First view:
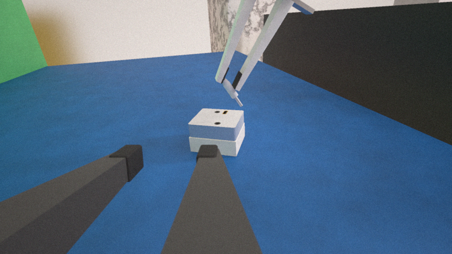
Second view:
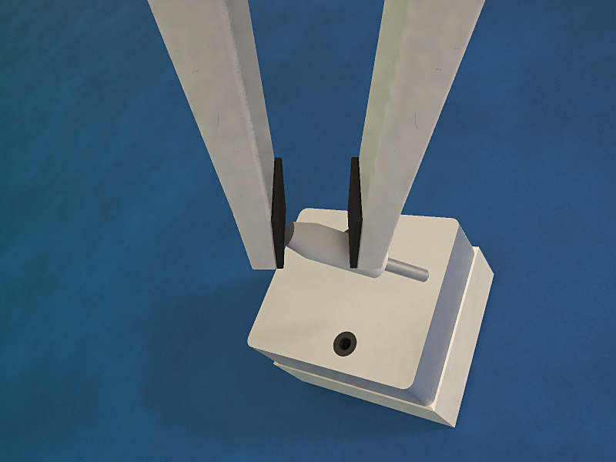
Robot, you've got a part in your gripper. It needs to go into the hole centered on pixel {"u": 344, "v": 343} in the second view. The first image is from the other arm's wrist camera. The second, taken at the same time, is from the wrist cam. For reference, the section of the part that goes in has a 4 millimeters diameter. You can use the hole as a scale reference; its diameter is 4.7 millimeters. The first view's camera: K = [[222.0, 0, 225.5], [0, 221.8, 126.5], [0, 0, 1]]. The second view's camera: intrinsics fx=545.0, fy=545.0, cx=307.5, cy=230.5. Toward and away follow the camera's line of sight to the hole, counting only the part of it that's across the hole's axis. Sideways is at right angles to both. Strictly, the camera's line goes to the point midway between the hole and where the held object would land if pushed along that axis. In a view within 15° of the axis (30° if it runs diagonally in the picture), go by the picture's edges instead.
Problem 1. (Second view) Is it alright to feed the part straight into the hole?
Not yet. Tilt the part's tail end 25 degrees toward the top of the picture and 20 degrees nearer to the camera, pivoting on its tip. Shift the part 34.3 mm toward the bottom of the picture and 16.7 mm further from the camera. Then slide it straight in.
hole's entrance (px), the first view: (217,123)
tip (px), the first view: (241,106)
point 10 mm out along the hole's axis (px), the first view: (217,117)
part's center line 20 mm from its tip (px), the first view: (234,95)
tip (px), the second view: (425,276)
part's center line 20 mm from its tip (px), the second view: (371,259)
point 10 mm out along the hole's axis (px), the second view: (332,333)
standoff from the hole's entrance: 20.3 mm
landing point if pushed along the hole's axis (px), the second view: (446,302)
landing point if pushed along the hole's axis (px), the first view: (242,118)
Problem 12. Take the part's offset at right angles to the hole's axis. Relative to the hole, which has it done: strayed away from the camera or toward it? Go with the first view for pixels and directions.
away
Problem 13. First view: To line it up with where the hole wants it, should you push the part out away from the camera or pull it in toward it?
Pull in
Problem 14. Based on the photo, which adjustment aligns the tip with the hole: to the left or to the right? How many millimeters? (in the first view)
36.1 mm left
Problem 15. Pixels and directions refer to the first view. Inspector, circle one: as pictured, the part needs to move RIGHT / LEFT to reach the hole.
Left
